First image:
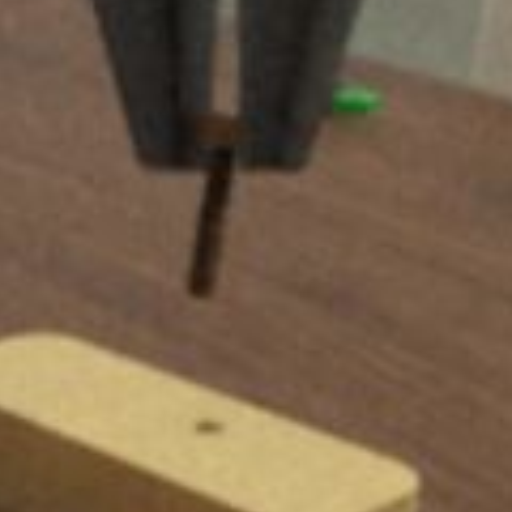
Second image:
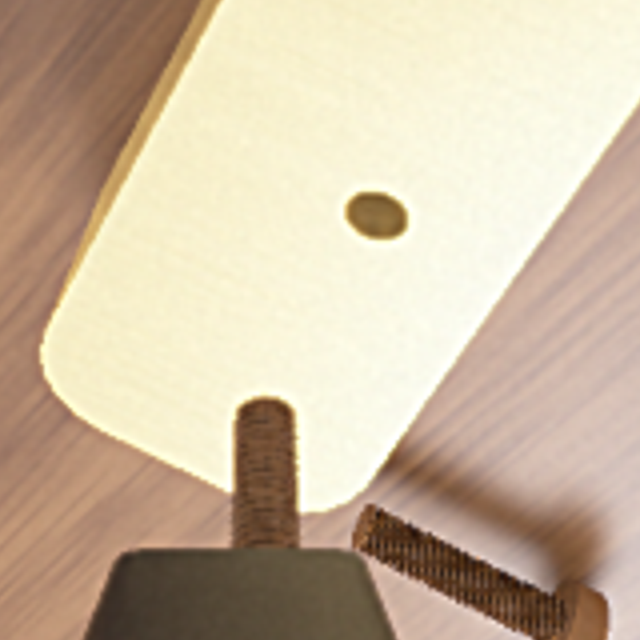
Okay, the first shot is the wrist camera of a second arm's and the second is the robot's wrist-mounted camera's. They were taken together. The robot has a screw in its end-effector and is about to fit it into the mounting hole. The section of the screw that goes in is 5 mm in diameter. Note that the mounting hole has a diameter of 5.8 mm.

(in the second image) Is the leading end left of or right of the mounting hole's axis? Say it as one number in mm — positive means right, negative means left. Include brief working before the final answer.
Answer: Leading end at [265, 415], mounting hole at [376, 216]
Gap along the axis ≈ 23.0 mm
Pushed straight in, it lands at [320, 198]
Its miss has a component of 59.1 px left
Scale that way ≈ 11.89 px/mm
Offset = 59.1 / 11.89 = 5.0 mm
So: -5.0
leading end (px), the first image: [199, 297]
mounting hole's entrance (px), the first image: [208, 427]
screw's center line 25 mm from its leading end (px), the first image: [227, 128]
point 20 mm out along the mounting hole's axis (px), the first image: [214, 308]
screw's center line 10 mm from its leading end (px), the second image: [265, 537]
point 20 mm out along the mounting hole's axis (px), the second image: [336, 404]
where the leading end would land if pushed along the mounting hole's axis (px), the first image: [192, 436]

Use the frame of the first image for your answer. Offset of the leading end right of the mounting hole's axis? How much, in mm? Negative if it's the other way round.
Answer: -2.5

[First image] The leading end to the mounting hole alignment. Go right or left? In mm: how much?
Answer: right, 2.5 mm
